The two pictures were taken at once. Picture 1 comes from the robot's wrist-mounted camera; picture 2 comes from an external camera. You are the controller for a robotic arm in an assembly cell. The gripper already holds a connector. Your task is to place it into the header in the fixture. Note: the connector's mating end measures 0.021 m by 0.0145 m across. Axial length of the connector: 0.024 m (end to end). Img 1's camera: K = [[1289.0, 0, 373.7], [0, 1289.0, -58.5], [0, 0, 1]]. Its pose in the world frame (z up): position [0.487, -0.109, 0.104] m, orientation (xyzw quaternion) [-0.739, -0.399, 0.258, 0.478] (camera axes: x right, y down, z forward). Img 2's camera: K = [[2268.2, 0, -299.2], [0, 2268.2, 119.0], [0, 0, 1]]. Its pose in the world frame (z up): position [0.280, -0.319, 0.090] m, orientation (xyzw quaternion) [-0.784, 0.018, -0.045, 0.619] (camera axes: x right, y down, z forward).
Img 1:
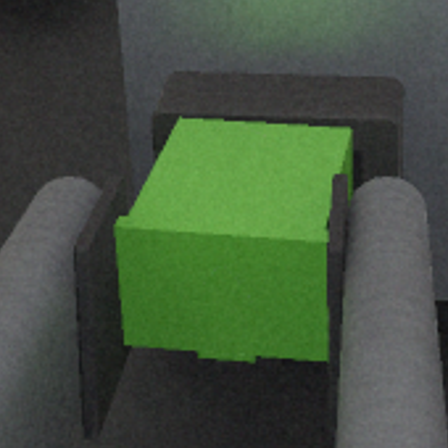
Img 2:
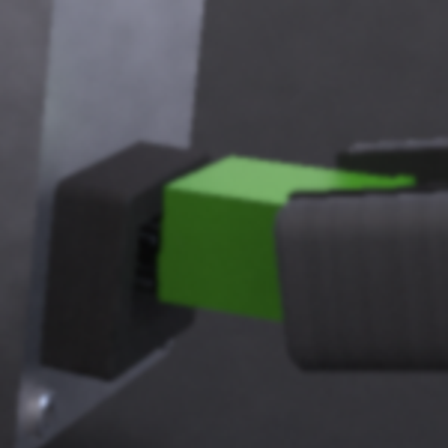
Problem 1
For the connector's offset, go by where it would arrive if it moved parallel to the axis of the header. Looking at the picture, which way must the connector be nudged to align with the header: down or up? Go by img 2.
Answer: Down
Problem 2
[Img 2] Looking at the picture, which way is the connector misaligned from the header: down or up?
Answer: Up
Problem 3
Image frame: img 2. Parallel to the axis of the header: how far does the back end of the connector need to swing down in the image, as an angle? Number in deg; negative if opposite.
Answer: 2
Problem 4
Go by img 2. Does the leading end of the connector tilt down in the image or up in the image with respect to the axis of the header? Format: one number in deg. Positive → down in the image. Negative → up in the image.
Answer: 2
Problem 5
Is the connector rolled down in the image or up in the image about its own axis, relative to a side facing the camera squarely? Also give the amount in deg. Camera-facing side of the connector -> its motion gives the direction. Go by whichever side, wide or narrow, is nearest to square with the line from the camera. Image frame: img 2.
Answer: Down, 15°
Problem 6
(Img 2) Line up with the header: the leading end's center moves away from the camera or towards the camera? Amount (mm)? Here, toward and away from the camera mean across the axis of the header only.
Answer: Away, 2.3 mm
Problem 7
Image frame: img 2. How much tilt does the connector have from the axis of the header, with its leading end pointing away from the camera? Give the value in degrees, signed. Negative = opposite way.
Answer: 4
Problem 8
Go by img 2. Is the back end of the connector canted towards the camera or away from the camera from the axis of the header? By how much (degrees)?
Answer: Towards, 4°
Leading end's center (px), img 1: [266, 174]
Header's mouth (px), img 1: [277, 197]
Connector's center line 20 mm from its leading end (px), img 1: [231, 271]
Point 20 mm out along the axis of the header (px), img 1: [255, 301]
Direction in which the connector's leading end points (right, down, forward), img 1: [0.11, -0.36, 0.93]
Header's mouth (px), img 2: [163, 264]
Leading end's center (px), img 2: [193, 226]
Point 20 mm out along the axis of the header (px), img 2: [316, 295]
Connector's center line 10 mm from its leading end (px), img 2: [269, 238]
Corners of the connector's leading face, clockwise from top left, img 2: [162, 186], [228, 156], [223, 263], [157, 299]
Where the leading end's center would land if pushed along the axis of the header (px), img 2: [166, 221]
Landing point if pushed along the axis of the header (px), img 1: [270, 157]
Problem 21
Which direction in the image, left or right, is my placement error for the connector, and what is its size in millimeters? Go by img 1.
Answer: Left, 1.9 mm
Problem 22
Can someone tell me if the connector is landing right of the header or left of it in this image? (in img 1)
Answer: It's landing left of it.
